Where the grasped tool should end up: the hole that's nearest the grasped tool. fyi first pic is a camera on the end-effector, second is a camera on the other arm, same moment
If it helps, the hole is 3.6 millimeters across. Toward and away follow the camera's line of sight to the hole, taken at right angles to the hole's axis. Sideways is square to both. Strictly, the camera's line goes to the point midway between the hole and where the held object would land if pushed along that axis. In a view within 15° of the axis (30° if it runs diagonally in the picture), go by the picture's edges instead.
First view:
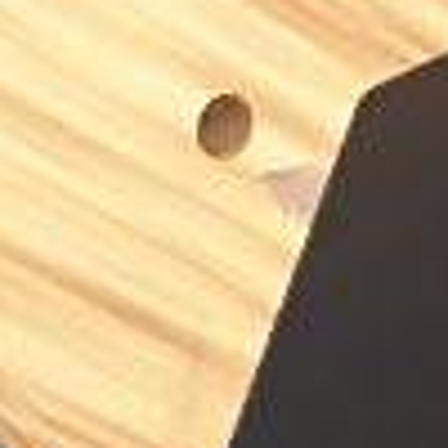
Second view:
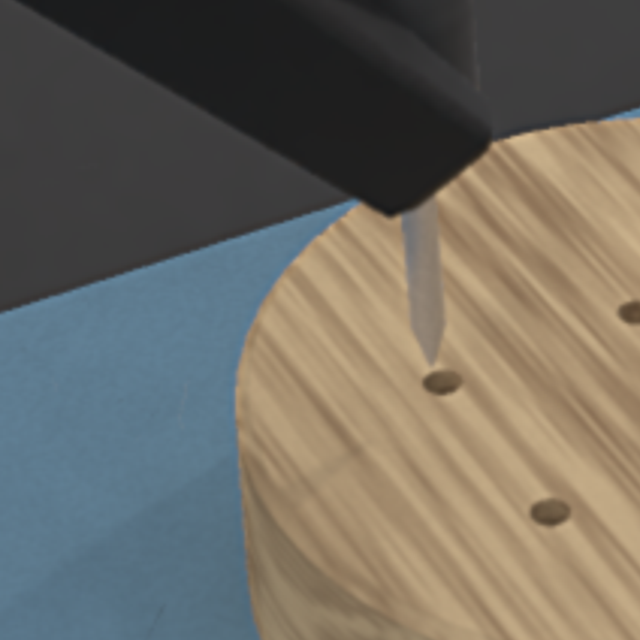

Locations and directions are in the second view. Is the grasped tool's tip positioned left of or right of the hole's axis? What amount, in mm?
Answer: left, 1 mm

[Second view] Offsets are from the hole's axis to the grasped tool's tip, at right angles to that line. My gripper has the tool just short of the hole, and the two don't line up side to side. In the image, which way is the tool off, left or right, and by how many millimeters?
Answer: Left, 1 mm

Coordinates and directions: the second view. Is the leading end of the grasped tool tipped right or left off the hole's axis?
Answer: right

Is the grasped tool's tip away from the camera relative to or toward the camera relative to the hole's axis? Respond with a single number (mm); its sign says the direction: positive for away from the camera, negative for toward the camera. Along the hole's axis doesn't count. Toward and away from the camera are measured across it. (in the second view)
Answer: -2

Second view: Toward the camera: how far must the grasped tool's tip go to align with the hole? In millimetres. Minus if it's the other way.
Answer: -2

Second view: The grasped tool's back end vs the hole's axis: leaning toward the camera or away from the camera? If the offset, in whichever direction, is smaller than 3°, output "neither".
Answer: neither

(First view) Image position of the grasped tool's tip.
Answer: (264, 176)

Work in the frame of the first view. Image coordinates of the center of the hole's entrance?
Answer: (225, 127)

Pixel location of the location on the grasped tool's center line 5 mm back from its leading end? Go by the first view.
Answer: (309, 192)

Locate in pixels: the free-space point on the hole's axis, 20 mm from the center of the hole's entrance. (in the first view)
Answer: (428, 183)

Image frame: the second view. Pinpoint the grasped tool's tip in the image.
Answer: (431, 365)

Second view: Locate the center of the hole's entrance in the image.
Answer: (442, 382)

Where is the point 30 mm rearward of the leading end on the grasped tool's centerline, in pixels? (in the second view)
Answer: (409, 95)

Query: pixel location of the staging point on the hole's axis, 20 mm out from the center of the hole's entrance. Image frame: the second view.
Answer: (438, 210)

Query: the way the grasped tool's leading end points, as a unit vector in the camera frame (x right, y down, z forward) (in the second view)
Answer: [-0.05, 0.82, 0.57]

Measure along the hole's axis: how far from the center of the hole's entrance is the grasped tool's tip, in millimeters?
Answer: 4 mm

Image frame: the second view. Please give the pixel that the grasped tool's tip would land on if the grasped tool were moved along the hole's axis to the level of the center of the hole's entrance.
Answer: (432, 396)

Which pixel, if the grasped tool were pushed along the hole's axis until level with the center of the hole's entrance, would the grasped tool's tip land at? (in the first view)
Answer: (229, 166)

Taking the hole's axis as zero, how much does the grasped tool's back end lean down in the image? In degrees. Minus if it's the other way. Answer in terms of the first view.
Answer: 1

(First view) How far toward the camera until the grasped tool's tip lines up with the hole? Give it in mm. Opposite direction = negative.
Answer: 1

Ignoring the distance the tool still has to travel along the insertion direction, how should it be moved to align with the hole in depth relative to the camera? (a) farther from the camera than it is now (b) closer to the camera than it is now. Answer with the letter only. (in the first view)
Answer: b

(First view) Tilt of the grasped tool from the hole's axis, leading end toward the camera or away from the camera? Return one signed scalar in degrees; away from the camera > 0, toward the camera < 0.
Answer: 2
